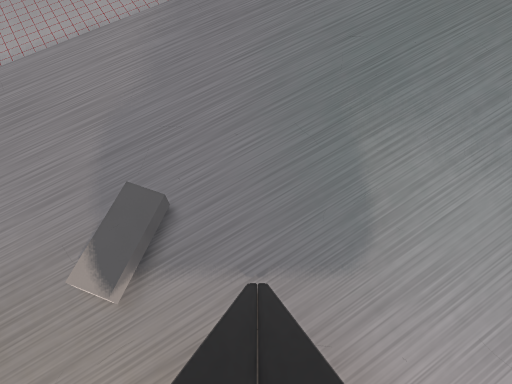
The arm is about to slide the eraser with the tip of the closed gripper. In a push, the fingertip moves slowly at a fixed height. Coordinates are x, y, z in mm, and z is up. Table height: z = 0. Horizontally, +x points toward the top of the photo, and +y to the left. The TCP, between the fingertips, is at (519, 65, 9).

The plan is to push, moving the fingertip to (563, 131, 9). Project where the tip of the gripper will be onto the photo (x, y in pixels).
(135, 205)

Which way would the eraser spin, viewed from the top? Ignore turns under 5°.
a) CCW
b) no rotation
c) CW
a

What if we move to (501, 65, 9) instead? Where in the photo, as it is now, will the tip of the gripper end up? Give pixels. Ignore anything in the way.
(257, 326)

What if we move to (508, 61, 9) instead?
(265, 311)

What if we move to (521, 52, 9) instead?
(283, 283)
